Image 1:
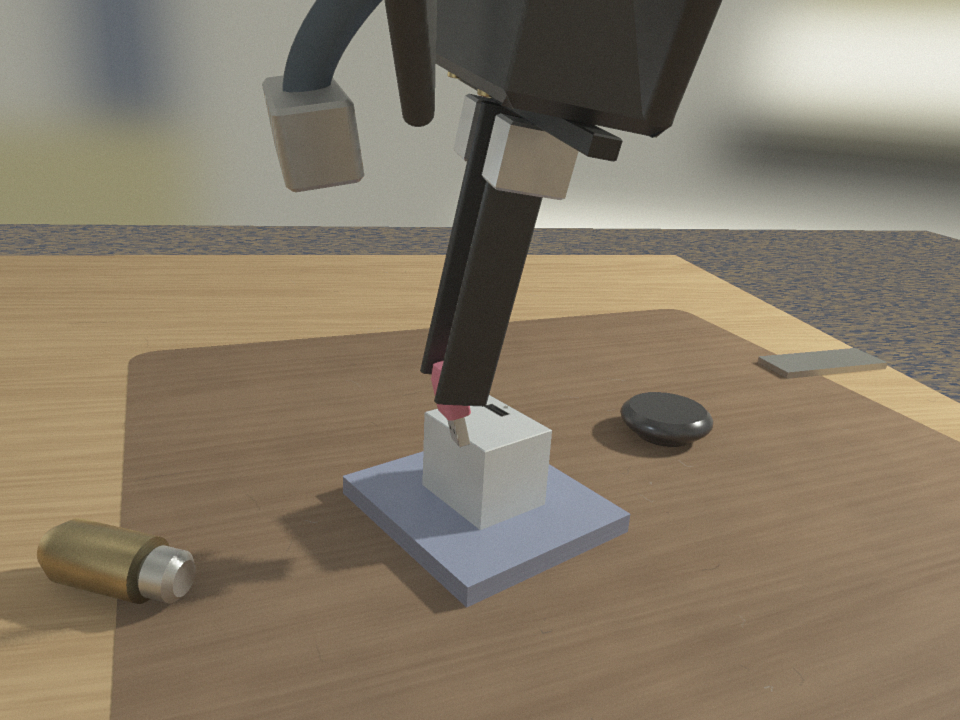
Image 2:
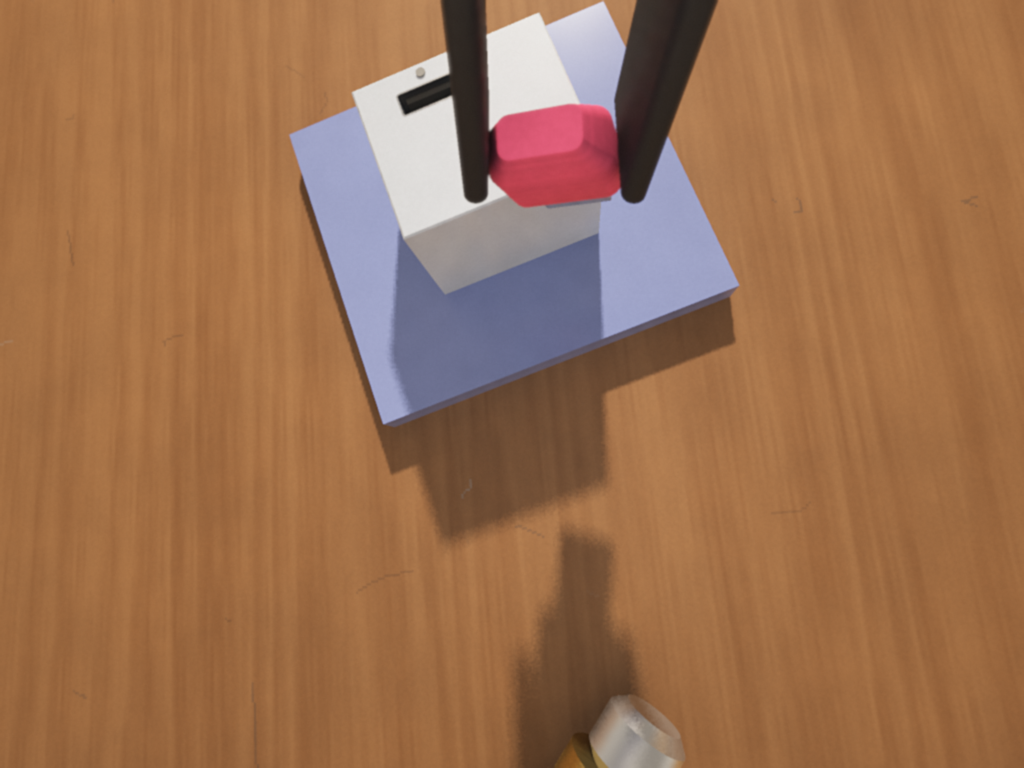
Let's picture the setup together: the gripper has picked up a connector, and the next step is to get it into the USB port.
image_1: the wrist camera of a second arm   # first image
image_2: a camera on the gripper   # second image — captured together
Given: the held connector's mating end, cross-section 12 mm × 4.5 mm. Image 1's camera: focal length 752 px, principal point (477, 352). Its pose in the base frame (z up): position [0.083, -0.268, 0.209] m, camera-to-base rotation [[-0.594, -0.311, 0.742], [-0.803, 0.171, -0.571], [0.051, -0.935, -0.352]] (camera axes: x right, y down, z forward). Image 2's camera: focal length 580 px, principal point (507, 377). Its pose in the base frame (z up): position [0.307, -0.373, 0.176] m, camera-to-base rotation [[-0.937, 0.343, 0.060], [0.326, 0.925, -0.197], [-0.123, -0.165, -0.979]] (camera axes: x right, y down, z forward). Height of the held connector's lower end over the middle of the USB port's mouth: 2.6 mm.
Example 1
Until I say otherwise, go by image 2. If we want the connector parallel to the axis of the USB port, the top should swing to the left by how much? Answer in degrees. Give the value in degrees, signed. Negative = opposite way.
-12
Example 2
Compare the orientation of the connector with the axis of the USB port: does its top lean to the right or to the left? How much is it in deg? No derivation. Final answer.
Left, 12 deg
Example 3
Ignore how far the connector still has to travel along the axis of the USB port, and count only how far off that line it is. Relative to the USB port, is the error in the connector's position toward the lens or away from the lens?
Toward the lens
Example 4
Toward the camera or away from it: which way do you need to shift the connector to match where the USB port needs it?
Away
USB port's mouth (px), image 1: (496, 410)
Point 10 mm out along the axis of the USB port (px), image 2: (414, 59)
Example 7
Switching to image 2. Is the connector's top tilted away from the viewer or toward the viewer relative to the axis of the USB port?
Toward
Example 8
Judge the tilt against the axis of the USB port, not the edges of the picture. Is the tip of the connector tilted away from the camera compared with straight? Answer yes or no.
yes
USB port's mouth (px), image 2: (428, 93)
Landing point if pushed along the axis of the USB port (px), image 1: (460, 447)
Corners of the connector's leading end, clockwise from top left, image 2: (545, 184), (610, 175), (611, 201), (547, 209)
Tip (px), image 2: (578, 192)
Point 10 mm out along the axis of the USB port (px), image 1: (497, 388)
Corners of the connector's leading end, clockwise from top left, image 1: (451, 438), (462, 435), (470, 444), (459, 447)
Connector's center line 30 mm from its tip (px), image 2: (540, 135)
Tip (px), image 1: (460, 441)
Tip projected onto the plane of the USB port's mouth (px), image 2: (578, 199)
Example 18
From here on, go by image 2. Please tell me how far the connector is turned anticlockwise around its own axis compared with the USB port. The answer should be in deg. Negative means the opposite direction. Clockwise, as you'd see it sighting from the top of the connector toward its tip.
-20
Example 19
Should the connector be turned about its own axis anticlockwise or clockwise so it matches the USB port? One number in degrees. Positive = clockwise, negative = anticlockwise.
-20
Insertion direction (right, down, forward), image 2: [0.12, 0.16, 0.98]
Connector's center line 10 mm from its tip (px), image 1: (455, 417)
